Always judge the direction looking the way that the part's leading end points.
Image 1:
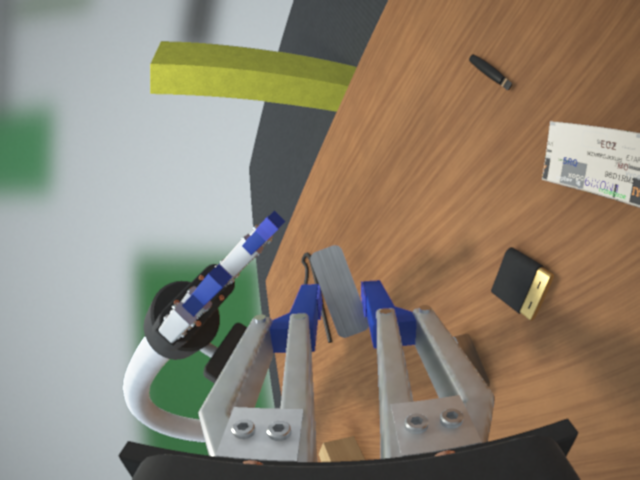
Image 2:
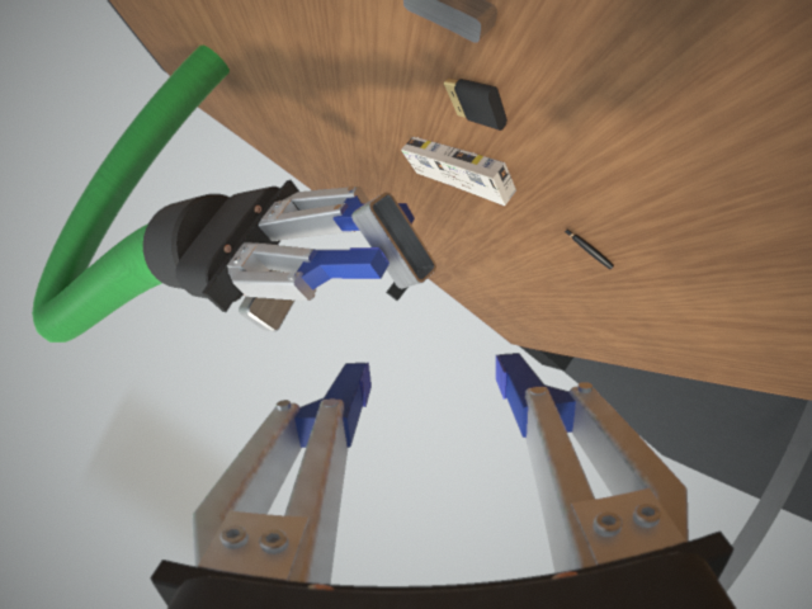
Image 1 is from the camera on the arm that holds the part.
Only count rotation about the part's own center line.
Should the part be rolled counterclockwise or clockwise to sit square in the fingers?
clockwise
